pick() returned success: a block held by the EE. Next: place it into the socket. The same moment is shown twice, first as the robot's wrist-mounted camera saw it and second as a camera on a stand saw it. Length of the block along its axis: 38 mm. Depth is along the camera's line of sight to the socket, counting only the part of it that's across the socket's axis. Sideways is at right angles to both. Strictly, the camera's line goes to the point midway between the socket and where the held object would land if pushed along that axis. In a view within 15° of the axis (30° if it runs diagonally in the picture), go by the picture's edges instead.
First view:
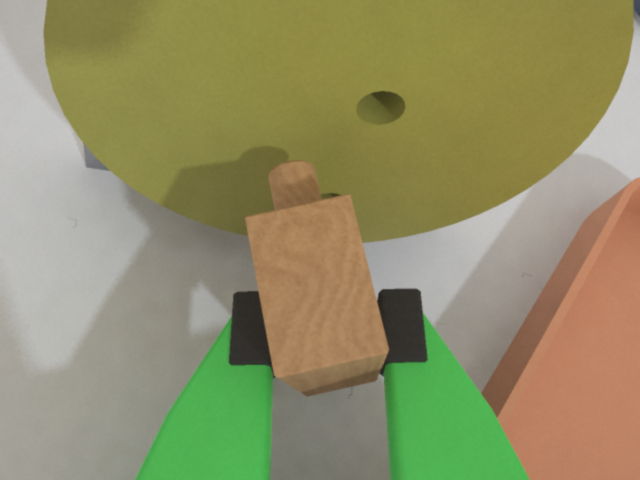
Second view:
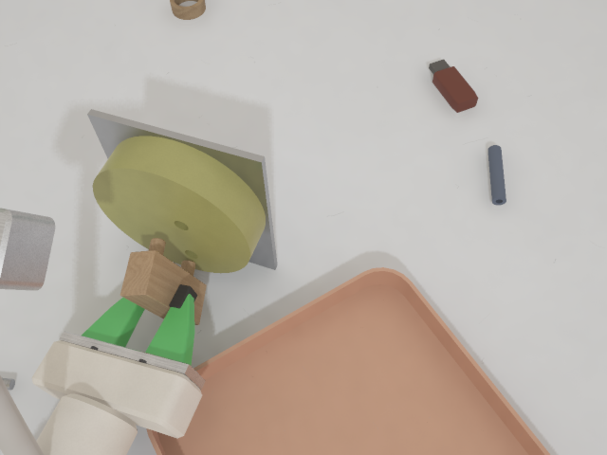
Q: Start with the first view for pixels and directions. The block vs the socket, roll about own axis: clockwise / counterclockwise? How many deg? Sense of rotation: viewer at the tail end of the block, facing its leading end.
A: Counterclockwise, 20.2°

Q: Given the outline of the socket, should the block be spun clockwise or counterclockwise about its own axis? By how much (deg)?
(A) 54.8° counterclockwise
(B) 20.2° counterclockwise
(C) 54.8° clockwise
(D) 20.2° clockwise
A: D

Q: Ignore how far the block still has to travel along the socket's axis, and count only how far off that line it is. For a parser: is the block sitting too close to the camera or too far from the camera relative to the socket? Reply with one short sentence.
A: It is too far from the camera.

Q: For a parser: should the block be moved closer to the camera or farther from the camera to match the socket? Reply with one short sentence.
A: It should be moved closer to the camera.

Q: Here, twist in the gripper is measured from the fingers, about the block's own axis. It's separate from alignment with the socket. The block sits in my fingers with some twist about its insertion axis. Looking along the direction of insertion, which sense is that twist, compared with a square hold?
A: Counterclockwise

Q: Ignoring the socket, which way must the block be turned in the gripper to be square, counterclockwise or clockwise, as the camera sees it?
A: It must be turned clockwise in the gripper.

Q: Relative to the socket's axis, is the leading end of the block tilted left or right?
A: Left

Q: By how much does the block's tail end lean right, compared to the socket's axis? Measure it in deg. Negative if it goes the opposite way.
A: 11.3

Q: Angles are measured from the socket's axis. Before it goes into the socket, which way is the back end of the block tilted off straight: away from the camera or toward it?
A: The back end is tilted 10.7° away from the camera.

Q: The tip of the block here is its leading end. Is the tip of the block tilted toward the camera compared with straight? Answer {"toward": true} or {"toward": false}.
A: {"toward": true}
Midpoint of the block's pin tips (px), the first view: (299, 202)
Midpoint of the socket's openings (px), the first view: (352, 161)
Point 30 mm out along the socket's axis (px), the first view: (358, 297)
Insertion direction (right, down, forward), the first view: [-0.01, -0.87, 0.49]
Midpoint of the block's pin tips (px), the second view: (174, 251)
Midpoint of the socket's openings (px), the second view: (186, 240)
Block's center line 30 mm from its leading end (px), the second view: (164, 298)
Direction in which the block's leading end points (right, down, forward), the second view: [0.11, -0.90, 0.43]
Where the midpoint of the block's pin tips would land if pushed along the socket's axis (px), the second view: (177, 246)
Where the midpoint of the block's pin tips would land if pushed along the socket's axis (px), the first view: (299, 185)

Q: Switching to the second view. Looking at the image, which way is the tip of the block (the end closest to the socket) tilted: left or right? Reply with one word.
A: left

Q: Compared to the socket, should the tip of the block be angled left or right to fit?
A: Right.
